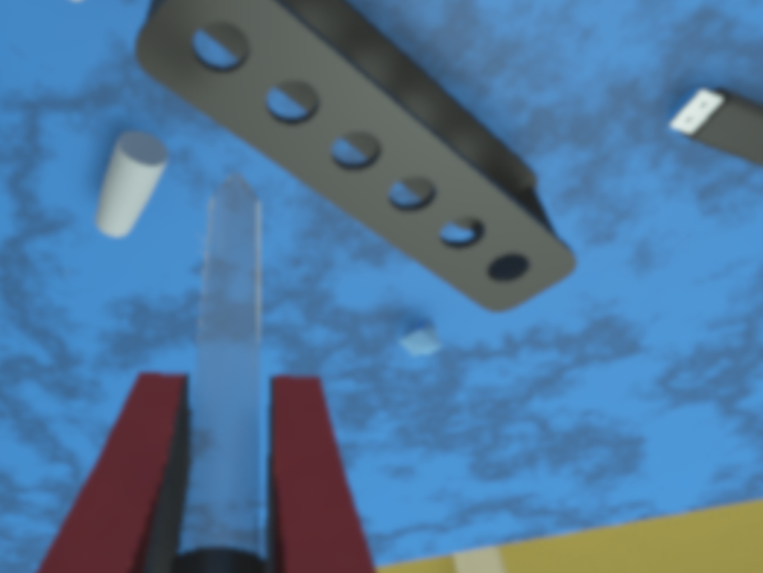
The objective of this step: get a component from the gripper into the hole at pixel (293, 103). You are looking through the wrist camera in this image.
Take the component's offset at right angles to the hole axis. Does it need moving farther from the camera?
No.
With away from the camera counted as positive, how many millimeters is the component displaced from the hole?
3.1 mm
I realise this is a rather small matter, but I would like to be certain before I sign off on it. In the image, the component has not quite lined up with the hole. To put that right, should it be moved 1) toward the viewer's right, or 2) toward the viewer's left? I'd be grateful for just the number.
1
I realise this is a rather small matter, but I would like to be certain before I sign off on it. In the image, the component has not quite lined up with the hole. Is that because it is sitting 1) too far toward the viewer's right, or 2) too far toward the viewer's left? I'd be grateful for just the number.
2
